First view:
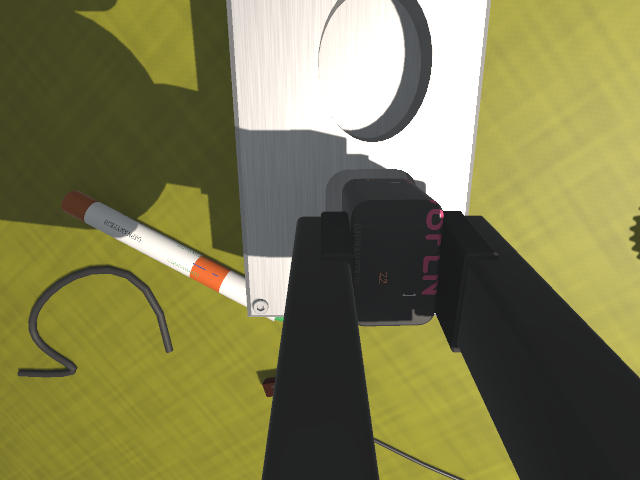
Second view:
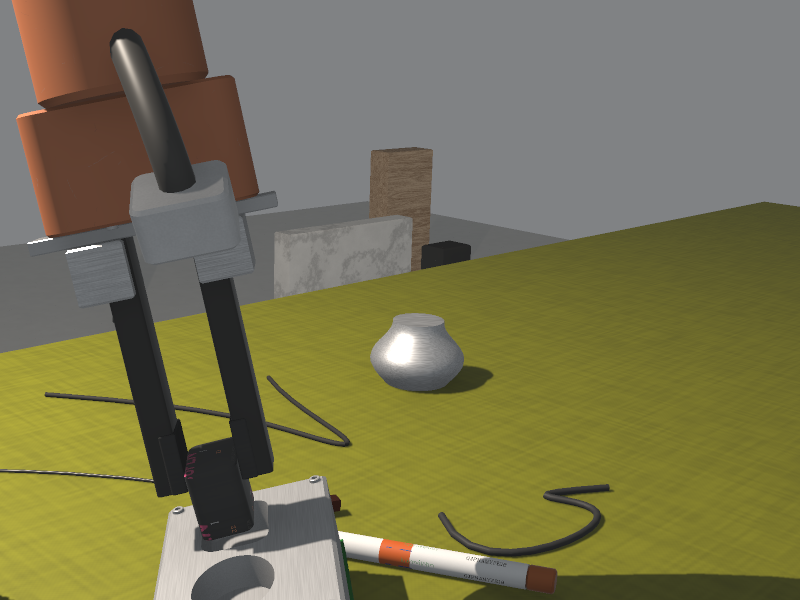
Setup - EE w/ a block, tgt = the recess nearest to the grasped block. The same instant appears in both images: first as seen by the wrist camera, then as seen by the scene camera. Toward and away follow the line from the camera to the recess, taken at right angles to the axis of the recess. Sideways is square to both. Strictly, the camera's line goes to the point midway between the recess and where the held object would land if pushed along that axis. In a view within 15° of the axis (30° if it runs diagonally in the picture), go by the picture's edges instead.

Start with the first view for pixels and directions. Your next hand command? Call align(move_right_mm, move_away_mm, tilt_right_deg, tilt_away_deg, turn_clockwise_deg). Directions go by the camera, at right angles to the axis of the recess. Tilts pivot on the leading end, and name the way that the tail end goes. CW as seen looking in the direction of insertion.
align(-2.1, 0.6, -2, 0, 0)
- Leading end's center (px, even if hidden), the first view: (376, 231)
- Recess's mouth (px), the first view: (369, 231)
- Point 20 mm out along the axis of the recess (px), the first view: (377, 251)
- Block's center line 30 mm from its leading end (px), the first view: (394, 264)
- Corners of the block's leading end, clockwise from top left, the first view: (344, 181), (412, 180), (406, 277), (343, 278)
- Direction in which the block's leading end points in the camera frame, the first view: [-0.03, -0.31, 0.95]
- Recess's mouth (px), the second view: (235, 525)
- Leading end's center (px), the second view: (229, 518)
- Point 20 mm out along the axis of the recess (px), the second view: (225, 485)
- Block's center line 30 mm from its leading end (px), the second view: (212, 459)
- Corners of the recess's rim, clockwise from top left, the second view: (204, 512), (267, 497), (268, 539), (200, 555)
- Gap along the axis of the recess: 4.4 mm
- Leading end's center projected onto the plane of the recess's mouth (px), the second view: (231, 527)
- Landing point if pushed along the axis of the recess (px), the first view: (375, 227)
